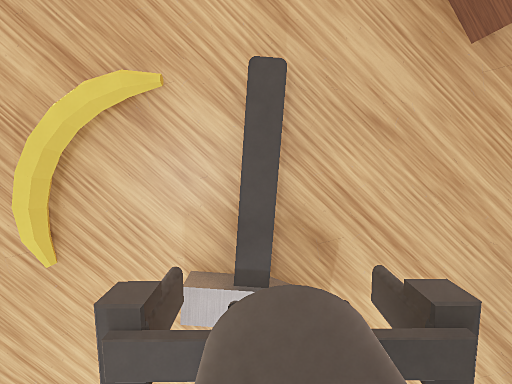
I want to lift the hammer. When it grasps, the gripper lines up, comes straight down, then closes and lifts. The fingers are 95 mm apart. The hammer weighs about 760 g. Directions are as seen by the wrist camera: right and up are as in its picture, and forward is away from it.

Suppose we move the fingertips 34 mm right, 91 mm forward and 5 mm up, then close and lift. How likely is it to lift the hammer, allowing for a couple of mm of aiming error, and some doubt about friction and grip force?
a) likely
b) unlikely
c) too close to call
b
